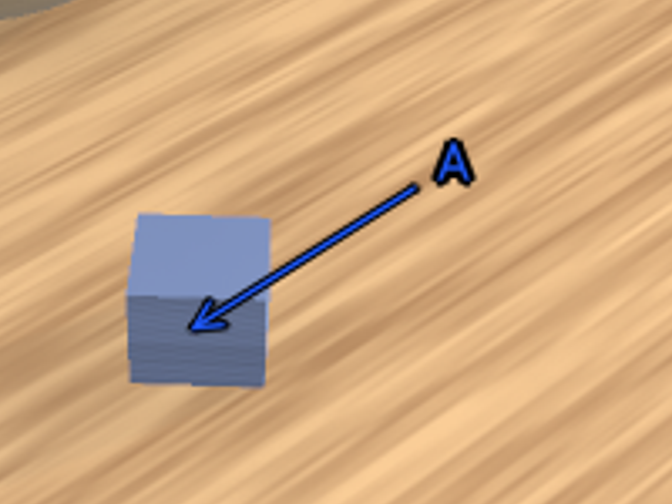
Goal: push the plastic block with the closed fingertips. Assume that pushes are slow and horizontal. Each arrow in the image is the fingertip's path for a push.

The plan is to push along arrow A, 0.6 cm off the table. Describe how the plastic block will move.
It slides, and turns clockwise by about 20° (seen from above).
